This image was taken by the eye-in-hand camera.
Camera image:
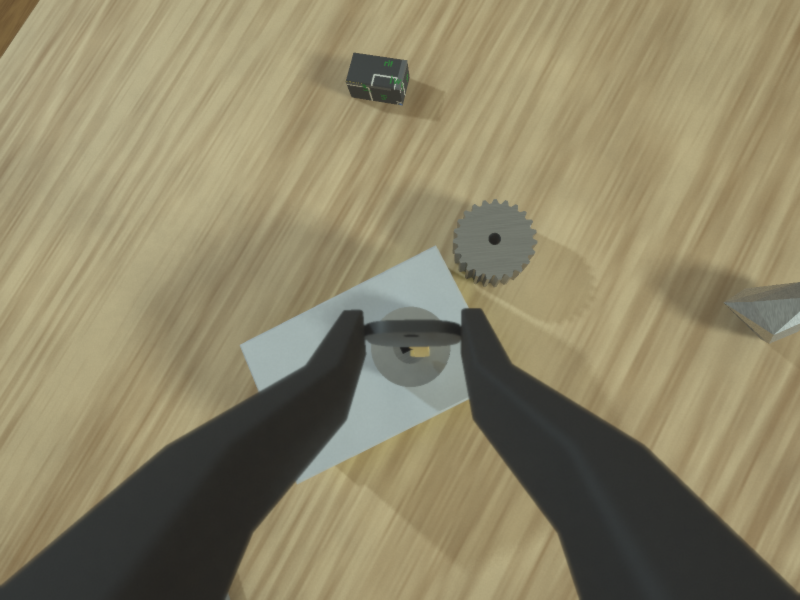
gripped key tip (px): (420,354)
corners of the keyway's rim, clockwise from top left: (399,347), (417,338), (420,345), (402,354)
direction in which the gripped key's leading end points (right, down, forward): [0.06, 0.25, 0.97]
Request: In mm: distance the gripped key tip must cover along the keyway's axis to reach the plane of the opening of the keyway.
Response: Unclear from nearly end-on: probably 0 to 8 mm. A look from the side would help.
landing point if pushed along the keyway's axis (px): (420,354)
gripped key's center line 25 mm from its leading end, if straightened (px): (414,354)
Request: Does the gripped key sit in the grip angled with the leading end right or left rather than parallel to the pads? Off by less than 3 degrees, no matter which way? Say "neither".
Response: neither
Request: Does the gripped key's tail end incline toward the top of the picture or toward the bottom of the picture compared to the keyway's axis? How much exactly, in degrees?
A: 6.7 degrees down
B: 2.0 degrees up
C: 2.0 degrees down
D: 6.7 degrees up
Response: D
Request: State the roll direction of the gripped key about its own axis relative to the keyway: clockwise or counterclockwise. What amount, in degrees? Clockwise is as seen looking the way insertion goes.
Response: 25.9 degrees clockwise
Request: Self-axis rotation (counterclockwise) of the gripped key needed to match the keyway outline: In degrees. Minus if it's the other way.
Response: +25.9
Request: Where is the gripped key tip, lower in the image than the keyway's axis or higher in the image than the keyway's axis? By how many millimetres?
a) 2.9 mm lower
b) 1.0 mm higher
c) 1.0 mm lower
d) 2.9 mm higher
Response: a
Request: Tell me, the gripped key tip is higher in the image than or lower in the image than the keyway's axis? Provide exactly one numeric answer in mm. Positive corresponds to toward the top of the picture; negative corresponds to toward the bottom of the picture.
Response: -2.9
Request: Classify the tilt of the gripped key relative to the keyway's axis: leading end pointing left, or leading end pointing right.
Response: left
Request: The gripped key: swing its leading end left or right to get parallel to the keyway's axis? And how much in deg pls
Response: 1.7 degrees right
